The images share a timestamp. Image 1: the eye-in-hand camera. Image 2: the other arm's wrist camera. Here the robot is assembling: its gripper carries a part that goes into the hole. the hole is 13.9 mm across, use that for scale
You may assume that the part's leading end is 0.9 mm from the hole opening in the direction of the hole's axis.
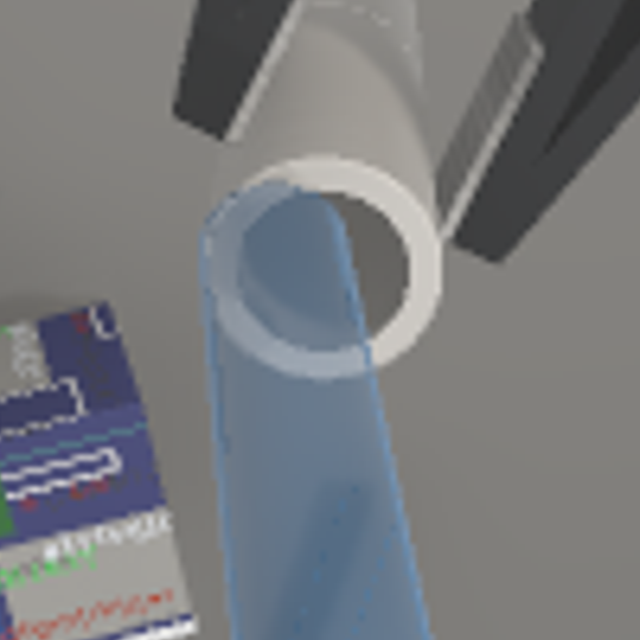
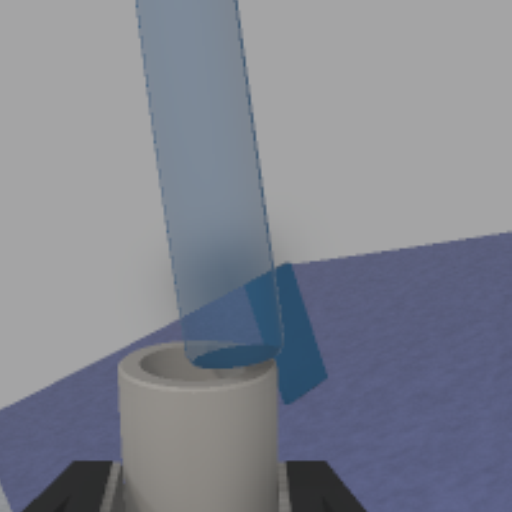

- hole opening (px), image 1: x=323, y=272
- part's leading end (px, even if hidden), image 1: x=272, y=245
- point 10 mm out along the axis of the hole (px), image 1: x=322, y=321
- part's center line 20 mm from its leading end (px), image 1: x=290, y=376
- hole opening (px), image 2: x=197, y=362
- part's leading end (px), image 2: x=236, y=356
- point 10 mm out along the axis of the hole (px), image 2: x=195, y=281
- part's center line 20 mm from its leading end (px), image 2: x=212, y=190
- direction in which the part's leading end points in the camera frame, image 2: [0.14, 0.99, 0.01]
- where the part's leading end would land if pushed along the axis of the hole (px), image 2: x=236, y=363
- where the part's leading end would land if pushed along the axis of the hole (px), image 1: x=272, y=240
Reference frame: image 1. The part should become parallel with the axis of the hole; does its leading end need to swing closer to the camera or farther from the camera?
farther
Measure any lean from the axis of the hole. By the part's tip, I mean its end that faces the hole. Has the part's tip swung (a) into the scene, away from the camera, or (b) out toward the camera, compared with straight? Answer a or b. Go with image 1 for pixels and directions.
b
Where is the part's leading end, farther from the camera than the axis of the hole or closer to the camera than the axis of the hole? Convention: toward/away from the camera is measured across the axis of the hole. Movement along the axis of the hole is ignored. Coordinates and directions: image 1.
closer
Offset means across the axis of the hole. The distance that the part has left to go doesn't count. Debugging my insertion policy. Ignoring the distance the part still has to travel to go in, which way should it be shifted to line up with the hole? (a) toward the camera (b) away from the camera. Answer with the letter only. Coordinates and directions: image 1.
b
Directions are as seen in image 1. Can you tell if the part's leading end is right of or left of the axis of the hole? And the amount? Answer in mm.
4 mm left
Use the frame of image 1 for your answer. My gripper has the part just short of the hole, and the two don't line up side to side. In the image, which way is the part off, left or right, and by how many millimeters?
Left, 4 mm
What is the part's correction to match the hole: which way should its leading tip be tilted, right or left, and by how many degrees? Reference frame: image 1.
Right, 5.5 degrees
